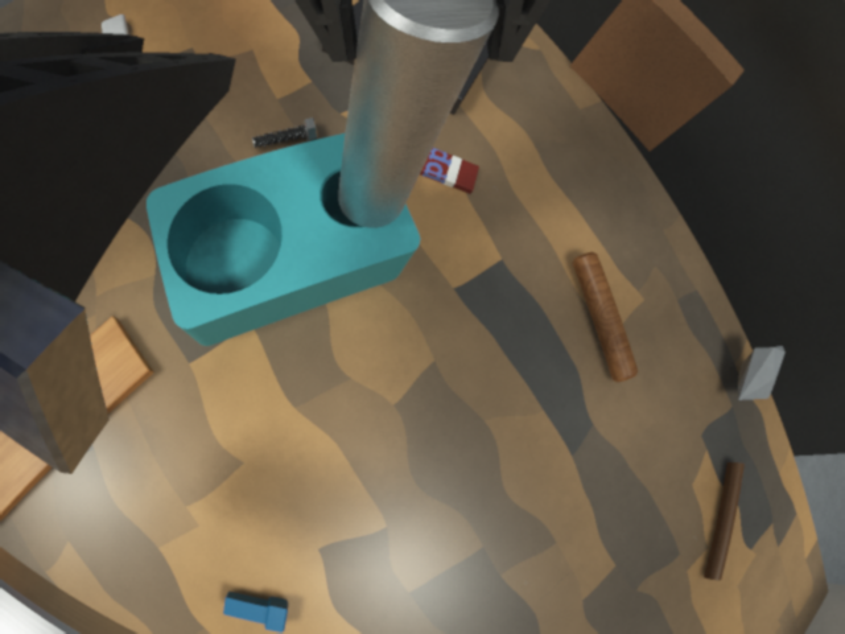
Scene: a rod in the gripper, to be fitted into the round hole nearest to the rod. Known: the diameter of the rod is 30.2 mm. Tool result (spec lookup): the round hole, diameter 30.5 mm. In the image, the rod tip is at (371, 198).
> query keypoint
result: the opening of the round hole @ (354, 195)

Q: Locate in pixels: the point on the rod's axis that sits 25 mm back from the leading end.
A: (378, 174)
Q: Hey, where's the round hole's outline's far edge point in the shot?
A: (363, 169)
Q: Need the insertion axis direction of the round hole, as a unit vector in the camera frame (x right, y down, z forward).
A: [-0.26, 0.23, 0.94]
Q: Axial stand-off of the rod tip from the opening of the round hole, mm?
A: 1 mm
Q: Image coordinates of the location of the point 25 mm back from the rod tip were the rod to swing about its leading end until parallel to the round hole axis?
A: (381, 170)
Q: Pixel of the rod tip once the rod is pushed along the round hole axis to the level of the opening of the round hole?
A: (371, 199)
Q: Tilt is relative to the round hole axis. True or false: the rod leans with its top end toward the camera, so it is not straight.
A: True
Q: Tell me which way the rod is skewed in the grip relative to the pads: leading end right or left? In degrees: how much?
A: 12° left
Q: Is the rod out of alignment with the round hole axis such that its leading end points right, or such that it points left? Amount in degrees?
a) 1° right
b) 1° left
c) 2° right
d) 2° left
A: c
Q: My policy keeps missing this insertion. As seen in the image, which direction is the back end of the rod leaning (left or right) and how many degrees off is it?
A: Left, 2 degrees
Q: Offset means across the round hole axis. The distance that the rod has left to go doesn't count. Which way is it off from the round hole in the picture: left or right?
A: Right
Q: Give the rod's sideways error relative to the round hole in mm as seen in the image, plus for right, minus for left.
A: +8 mm
